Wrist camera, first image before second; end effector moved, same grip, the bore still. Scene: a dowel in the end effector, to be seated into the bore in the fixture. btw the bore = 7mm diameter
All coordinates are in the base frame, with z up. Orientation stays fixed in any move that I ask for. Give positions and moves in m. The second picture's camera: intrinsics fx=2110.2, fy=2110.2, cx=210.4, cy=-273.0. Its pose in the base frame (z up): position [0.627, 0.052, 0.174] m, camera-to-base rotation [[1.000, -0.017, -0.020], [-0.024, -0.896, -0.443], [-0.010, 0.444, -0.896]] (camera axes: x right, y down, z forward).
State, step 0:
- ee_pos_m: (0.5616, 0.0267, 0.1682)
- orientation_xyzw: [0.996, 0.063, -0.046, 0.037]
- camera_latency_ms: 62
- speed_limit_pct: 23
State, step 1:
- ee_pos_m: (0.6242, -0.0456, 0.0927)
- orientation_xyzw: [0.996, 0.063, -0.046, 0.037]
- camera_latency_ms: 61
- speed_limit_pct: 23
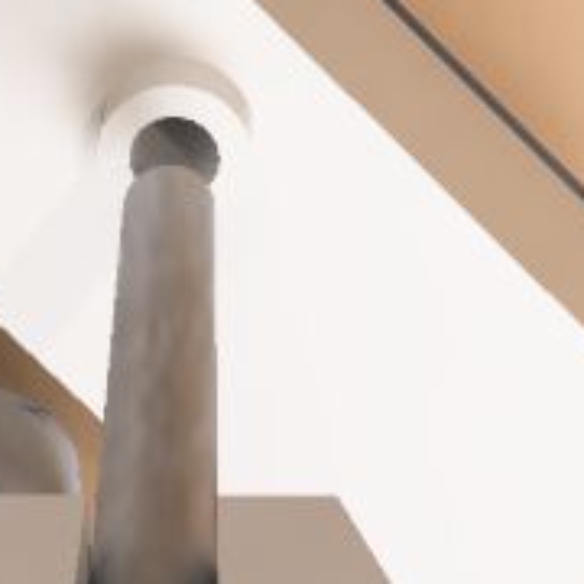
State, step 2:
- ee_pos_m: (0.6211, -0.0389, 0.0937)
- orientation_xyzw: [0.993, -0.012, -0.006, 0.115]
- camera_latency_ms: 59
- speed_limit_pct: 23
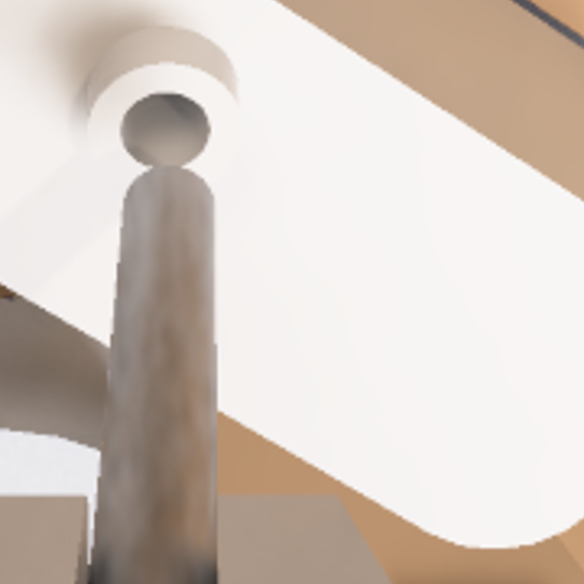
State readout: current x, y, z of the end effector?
(0.6211, -0.0389, 0.0937)
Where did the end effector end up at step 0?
(0.5616, 0.0267, 0.1682)
